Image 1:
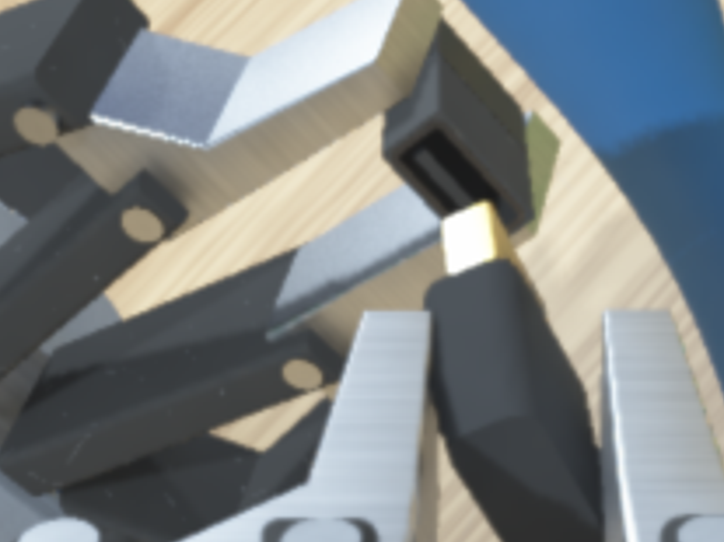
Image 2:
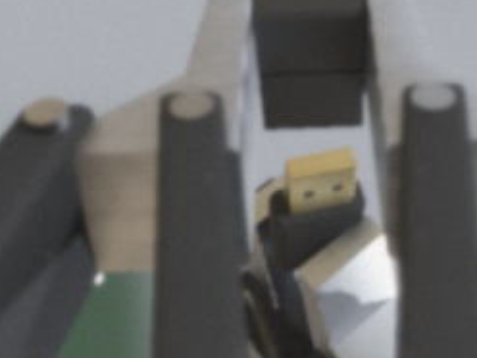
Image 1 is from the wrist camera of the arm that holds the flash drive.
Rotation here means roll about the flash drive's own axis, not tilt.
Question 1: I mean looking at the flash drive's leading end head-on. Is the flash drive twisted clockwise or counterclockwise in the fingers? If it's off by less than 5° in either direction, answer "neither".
Clockwise
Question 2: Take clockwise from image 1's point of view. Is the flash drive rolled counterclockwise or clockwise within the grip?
Counterclockwise
